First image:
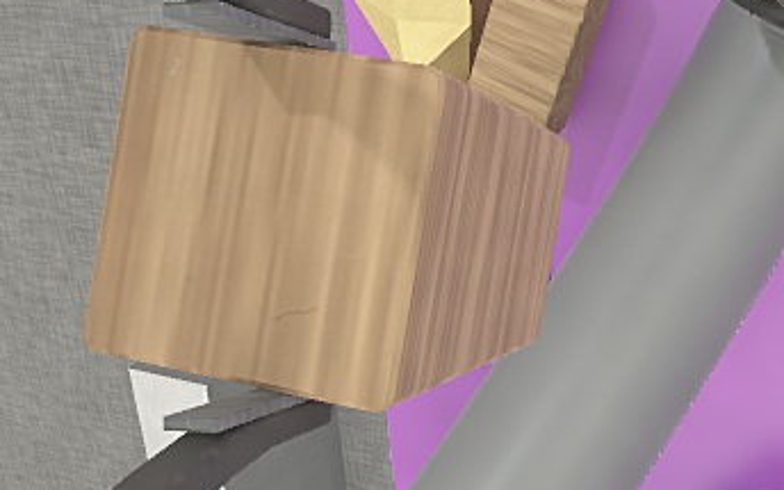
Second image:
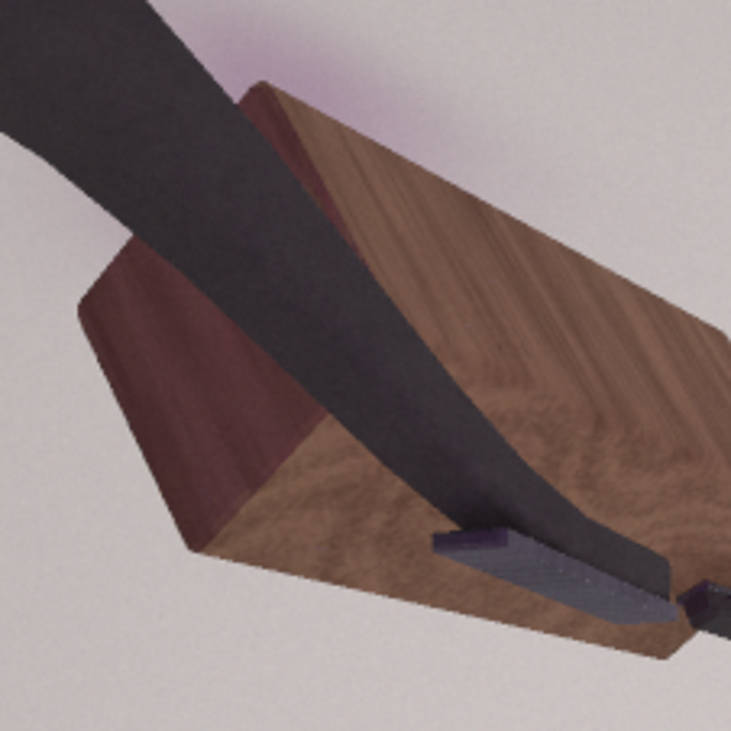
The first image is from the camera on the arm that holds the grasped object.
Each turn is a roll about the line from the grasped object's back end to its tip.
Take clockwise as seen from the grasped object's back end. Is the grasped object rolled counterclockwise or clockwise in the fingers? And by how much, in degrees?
10° clockwise

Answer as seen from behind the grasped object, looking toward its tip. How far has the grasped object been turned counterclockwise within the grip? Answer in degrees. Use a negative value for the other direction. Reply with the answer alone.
-10

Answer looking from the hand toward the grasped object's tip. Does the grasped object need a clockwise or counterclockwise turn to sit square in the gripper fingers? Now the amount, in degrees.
10° counterclockwise

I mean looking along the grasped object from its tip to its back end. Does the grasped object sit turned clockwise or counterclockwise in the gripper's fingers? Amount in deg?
10° counterclockwise
